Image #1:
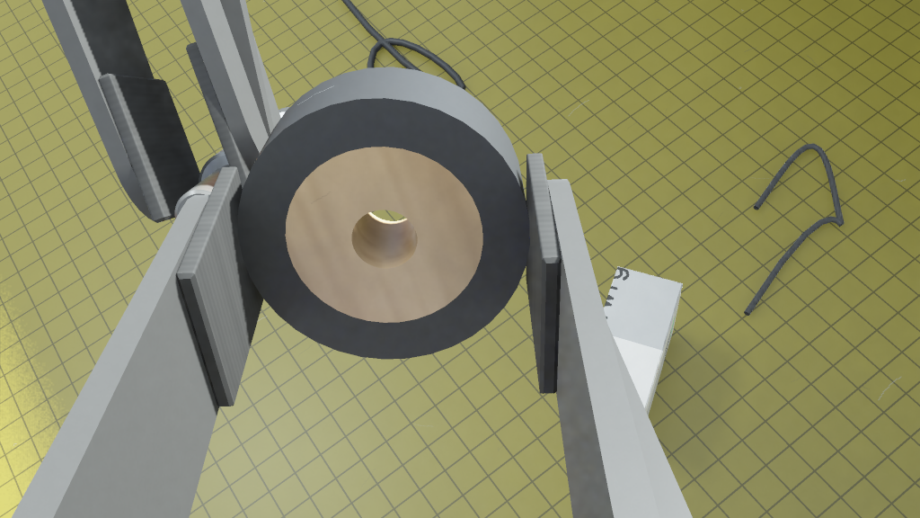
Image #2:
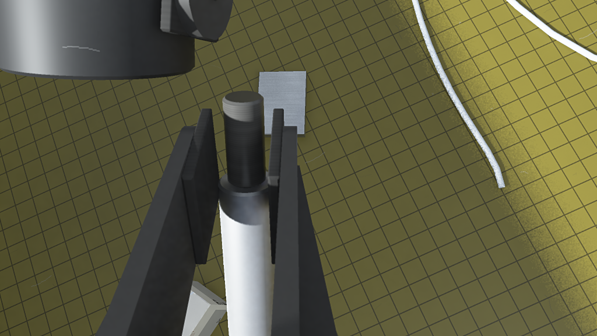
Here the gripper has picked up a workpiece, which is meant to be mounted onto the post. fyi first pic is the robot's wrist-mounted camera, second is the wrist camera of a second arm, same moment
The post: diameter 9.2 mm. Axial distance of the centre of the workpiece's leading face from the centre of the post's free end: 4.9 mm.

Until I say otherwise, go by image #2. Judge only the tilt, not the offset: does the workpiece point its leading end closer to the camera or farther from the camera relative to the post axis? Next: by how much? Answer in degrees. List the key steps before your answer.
If it were straight, the workpiece would be seen about 75° from end-on
It's seen about 83° from end-on
Its tail end leans 83 - 75 = 8° farther from the camera, so its leading end points closer to the camera
Answer: closer, 8°
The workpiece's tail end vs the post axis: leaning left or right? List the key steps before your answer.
Leading end at [101, 67]
10 mm back along its center line: [98, 21]
If it were straight, that would be at [93, 22]
The difference has a component of 4.0 px right
At about 4.79 px/mm, that's 4.0 / 4.79 = 0.8 mm
Its tail end leans asin(0.8 / 10) = 5° that way, so its leading end points left
Answer: right
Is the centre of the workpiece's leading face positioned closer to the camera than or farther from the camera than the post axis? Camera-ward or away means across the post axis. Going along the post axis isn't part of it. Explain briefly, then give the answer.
Image #2: leading end at [101, 67], post at [243, 96]
Image #1: leading end at [392, 194], post at [201, 217]
Let g be the gap along the axis, d the offset away from image #2's camera, and s the offset to the right in image #2
s ≈ -30.2 mm
In image #2 it looks 7.6 mm out along the axis: 0.95 g + 0.32 d + 0.04 s = 7.6
In image #1 it looks 17.2 mm across the axis (down is positive): 0.99 d - 0.14 s = 17.2
Solving: g = 4.9 mm, d = 13.1 mm
Answer: farther
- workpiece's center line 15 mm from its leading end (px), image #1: [384, 237]
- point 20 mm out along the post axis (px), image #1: [159, 254]
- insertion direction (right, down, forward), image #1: [0.00, -0.32, 0.95]
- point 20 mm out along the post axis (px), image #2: [238, 3]
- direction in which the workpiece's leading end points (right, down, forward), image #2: [-0.05, 0.96, 0.29]
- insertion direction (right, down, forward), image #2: [0.00, 0.89, 0.45]
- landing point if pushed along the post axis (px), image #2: [104, 88]
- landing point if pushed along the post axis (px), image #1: [394, 187]
